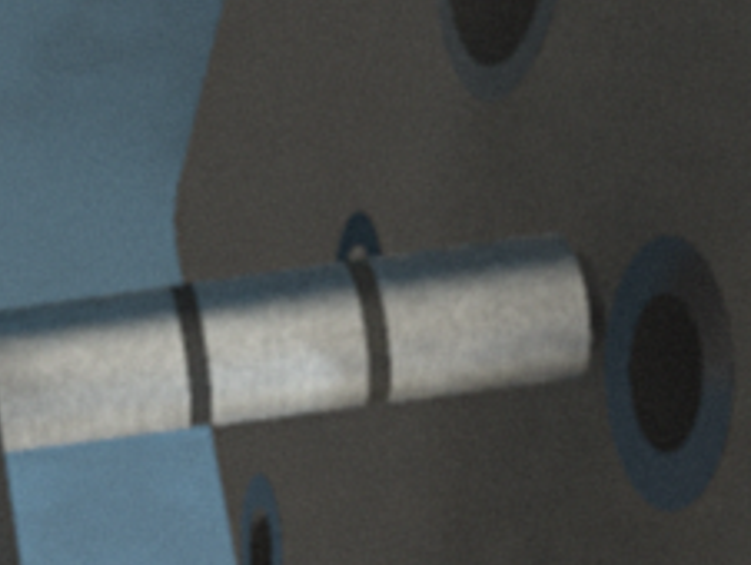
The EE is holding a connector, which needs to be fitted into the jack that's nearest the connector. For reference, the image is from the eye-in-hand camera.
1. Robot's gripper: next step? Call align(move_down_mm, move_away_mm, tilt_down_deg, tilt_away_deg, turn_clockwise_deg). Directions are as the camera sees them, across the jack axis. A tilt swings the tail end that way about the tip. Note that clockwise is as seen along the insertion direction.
align(3.0, -2.4, -8, -8, 0)
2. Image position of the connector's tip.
(588, 301)
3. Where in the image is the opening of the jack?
(665, 373)
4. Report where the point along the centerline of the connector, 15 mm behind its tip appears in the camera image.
(235, 349)
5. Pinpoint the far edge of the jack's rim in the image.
(629, 371)
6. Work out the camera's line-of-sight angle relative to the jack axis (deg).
65
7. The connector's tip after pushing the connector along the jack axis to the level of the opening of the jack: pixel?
(639, 301)
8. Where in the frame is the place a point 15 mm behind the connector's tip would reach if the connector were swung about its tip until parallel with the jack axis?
(240, 301)
